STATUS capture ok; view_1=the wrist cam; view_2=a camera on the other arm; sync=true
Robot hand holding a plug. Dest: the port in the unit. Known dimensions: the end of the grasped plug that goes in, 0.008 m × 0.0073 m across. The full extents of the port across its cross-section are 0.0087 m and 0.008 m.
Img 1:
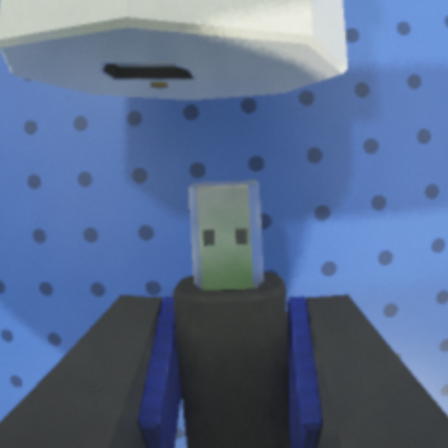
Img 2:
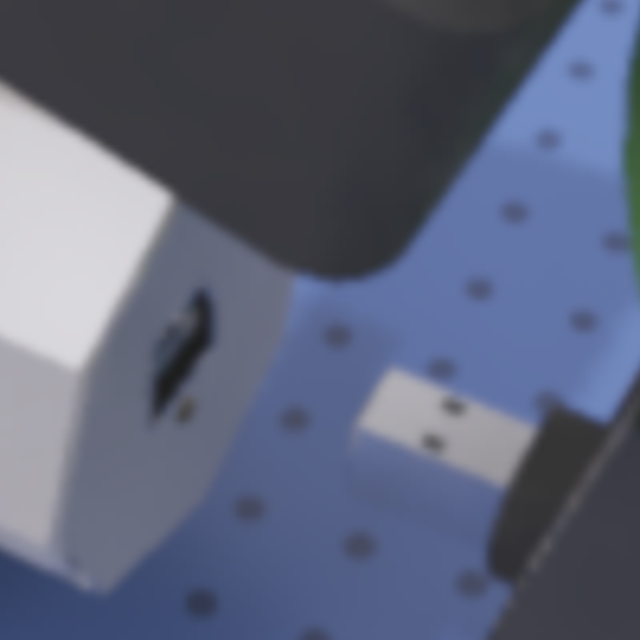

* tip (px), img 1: (224, 183)
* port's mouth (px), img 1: (146, 71)
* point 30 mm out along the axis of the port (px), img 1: (148, 365)
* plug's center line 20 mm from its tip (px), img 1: (232, 343)
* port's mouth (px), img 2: (181, 350)
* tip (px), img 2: (368, 424)
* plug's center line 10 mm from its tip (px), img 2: (493, 476)
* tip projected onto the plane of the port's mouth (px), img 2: (234, 366)
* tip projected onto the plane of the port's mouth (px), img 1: (223, 87)
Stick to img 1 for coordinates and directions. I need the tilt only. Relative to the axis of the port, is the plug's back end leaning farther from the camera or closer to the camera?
farther
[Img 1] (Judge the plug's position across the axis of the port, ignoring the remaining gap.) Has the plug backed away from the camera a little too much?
Yes
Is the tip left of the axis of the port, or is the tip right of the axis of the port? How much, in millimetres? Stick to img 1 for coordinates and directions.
8.3 mm right
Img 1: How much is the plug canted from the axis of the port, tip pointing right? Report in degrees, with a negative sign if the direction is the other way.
-2.5
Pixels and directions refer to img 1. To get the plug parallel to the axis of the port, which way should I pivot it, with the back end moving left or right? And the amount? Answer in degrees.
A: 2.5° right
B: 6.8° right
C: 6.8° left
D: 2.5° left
D
